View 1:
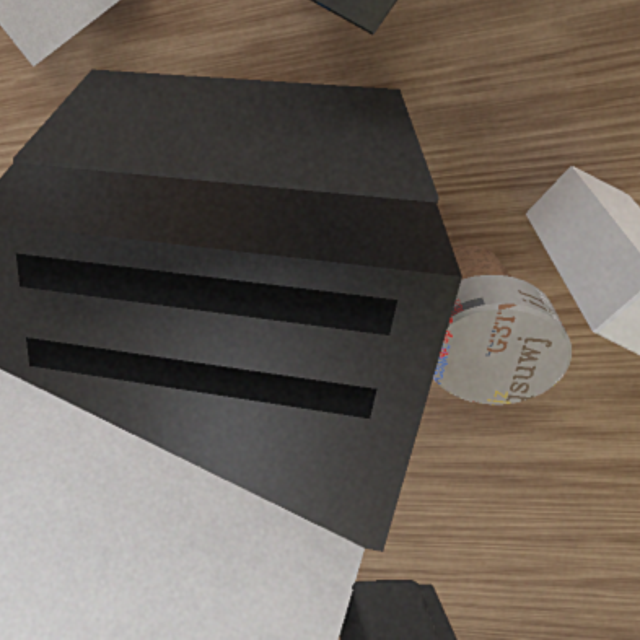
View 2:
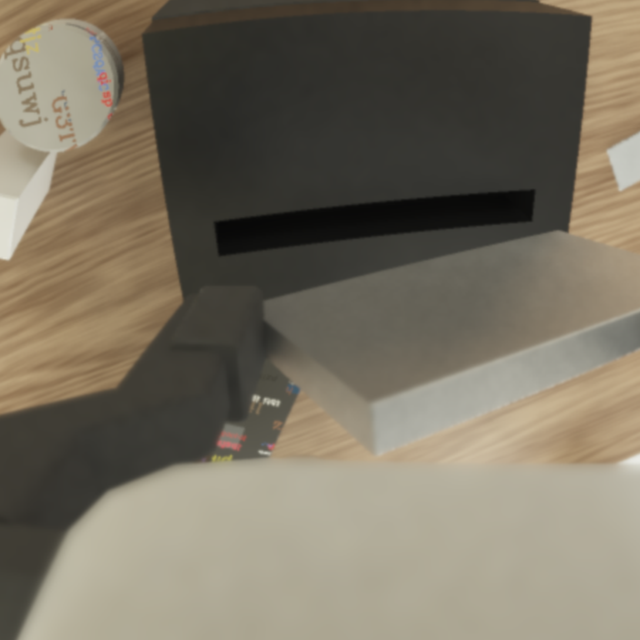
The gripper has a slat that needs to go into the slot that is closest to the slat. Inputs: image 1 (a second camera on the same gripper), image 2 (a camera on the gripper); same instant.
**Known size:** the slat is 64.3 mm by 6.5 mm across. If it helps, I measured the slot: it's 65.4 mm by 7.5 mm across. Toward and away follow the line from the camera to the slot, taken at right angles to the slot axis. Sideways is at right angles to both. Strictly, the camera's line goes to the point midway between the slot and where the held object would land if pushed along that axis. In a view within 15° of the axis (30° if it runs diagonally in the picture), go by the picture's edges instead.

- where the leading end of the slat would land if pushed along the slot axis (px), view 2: (394,229)
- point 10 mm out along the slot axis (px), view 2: (395,239)

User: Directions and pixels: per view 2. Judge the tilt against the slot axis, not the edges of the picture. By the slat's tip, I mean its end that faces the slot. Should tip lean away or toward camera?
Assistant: toward

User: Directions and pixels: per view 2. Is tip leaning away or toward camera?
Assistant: away
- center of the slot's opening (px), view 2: (382,218)
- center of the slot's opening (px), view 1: (191,376)
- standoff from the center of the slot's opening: 20.9 mm

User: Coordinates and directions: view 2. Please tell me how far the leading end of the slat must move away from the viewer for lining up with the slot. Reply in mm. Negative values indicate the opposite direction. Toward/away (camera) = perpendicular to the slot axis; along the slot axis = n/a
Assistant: -3.3

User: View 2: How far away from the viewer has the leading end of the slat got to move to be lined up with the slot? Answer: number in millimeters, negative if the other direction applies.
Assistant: -3.3
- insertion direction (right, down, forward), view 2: [-0.24, -0.58, 0.78]
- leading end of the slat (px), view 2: (424,278)

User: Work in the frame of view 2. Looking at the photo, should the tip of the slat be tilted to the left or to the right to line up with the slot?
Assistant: To the right.

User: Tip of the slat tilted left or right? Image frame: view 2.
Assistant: Left
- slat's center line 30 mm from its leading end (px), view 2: (544,331)
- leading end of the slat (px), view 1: (158,455)

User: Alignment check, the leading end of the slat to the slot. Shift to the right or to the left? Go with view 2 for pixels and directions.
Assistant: left
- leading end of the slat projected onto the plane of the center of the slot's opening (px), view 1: (179,364)
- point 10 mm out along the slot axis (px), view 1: (183,417)
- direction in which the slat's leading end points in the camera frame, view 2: [-0.51, -0.35, 0.78]

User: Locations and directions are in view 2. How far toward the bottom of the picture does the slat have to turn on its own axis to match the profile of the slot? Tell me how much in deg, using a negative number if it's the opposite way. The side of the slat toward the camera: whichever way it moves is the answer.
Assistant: 1

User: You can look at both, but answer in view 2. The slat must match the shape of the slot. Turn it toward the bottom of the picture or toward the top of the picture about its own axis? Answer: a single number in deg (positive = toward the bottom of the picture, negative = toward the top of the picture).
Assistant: 1

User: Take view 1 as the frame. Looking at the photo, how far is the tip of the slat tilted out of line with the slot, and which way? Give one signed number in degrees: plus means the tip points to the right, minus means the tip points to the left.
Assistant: 16°

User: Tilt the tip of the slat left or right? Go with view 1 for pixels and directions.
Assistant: Left
